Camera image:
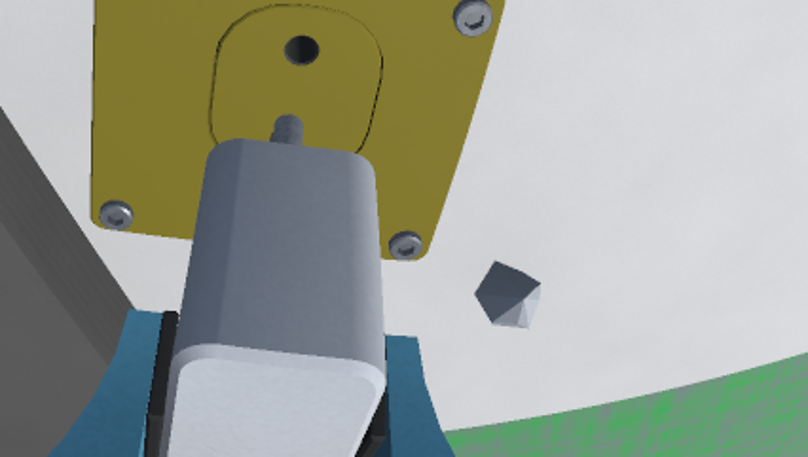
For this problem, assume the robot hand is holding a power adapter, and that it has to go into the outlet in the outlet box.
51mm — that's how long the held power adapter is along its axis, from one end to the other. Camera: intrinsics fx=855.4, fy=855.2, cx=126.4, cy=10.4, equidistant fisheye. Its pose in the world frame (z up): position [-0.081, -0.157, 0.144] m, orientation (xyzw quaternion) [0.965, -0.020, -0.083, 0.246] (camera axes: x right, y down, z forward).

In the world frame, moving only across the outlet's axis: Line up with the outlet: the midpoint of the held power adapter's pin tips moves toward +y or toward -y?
+y
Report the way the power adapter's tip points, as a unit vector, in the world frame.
[0.03, 0.02, -1.00]
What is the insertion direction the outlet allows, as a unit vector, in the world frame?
[0.00, 0.00, -1.00]
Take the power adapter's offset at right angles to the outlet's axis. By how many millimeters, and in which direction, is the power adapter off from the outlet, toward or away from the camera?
1.1 mm away from the camera
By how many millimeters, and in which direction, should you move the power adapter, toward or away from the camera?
1.1 mm toward the camera
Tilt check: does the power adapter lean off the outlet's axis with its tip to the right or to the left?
Right
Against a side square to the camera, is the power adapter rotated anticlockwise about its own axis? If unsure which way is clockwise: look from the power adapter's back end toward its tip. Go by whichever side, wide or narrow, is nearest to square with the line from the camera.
No
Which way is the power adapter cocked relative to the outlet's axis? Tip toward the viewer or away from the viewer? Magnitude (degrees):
Toward, 1°
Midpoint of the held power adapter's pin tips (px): [280, 171]
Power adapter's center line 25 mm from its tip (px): [272, 290]
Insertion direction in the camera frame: [0.15, -0.48, 0.86]
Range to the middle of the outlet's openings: 15.0 cm
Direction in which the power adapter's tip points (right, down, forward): [0.18, -0.50, 0.85]
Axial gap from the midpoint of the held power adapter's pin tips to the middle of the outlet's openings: 19.0 mm
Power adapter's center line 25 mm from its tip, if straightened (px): [277, 287]
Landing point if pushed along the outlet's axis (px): [280, 102]
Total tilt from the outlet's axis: 2°
